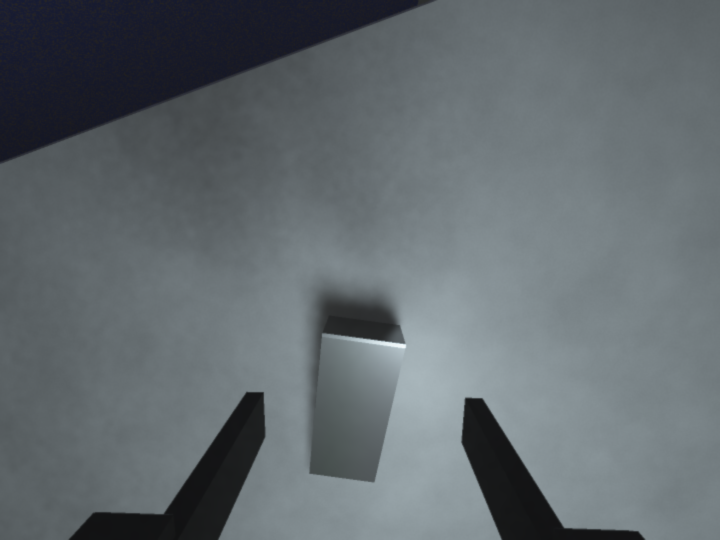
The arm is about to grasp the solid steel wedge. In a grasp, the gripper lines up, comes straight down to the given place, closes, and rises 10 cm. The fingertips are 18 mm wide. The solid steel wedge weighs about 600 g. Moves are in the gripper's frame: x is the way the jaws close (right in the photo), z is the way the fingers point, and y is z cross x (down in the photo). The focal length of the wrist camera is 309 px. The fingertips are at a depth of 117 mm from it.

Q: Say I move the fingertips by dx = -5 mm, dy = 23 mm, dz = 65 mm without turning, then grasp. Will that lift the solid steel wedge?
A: Yes.

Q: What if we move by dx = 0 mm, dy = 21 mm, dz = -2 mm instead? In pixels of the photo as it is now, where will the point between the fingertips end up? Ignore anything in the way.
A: (362, 466)

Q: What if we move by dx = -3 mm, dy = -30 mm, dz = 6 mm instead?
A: (355, 334)
